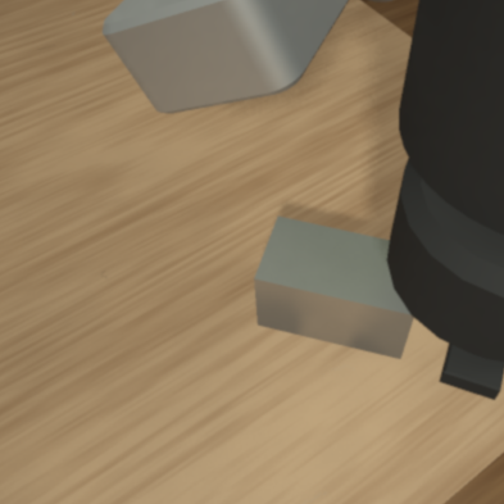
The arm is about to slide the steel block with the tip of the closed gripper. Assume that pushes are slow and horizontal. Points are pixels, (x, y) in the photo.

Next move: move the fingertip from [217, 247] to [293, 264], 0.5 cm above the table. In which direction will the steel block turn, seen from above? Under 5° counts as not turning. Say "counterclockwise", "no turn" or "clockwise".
clockwise
